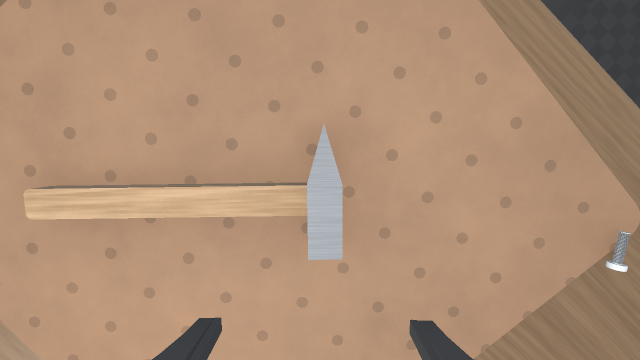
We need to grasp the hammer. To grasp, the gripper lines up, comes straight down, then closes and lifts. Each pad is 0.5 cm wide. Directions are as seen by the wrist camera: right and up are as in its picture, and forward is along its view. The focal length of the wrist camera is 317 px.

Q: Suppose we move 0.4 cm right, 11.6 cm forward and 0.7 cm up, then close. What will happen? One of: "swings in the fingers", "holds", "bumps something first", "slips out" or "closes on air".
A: holds

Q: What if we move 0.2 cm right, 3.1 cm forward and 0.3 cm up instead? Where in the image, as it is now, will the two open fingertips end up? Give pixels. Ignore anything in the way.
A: (249, 284) and (394, 286)

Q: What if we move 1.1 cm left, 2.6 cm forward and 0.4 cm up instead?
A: (213, 286) and (363, 288)

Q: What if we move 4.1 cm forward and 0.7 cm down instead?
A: (249, 298) and (384, 299)

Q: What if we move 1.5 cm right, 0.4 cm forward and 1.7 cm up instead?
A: (268, 268) and (448, 270)

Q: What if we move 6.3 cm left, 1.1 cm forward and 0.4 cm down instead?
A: (59, 321) and (228, 323)

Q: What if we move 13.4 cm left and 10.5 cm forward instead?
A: (68, 251) and (162, 253)

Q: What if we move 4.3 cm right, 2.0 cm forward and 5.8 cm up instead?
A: (347, 154) and (505, 156)

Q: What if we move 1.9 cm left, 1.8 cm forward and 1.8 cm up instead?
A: (187, 255) and (347, 257)
